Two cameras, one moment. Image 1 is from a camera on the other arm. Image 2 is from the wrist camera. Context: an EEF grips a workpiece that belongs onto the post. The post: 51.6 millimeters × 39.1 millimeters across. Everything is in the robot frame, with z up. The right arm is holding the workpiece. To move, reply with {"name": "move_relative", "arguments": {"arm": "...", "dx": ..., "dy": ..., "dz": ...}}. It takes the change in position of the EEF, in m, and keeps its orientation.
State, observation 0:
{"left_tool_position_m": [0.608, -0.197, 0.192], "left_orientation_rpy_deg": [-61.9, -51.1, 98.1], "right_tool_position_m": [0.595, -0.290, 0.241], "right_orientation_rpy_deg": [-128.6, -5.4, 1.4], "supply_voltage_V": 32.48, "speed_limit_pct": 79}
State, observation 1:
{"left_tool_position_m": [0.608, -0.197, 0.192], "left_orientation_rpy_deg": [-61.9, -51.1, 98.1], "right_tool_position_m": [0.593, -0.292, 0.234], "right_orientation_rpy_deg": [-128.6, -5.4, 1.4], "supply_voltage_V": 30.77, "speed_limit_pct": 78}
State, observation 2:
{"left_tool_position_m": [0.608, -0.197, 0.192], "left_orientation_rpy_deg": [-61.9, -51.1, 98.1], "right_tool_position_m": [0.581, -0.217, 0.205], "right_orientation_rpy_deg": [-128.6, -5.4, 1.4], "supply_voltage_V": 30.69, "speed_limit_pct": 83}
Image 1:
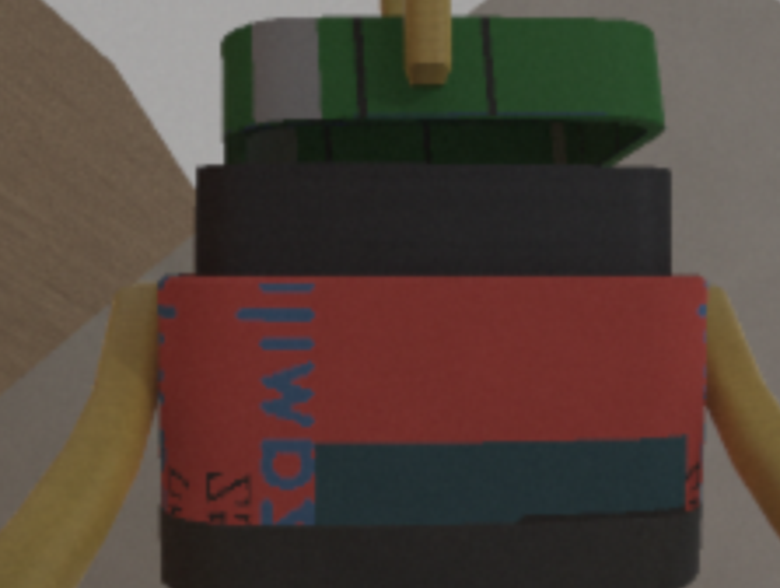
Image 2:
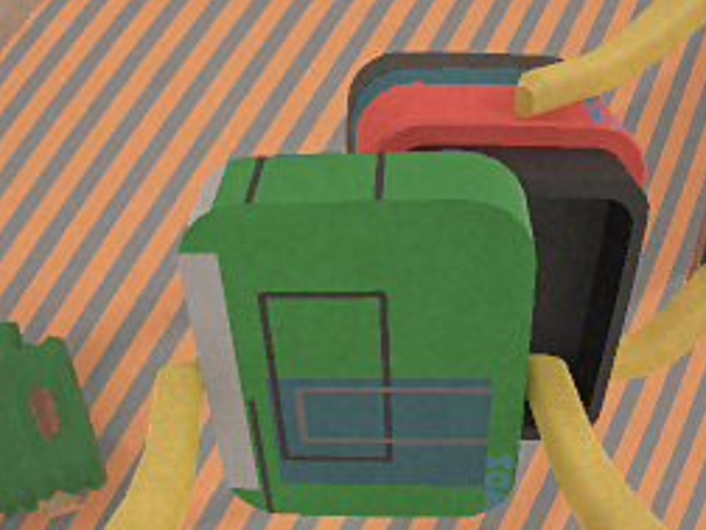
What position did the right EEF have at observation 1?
[0.593, -0.292, 0.234]
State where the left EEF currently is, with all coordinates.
[0.608, -0.197, 0.192]
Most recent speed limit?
83%
